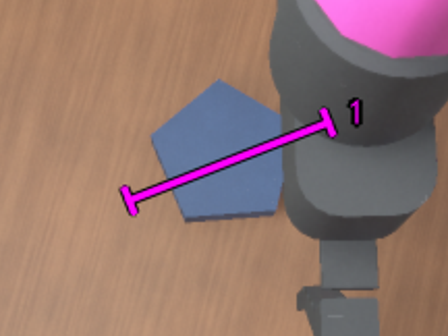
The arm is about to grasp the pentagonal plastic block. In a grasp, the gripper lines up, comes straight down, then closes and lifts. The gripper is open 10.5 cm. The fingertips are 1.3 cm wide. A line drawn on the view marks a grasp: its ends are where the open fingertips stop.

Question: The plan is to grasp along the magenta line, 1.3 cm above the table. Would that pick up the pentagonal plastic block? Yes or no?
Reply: Yes
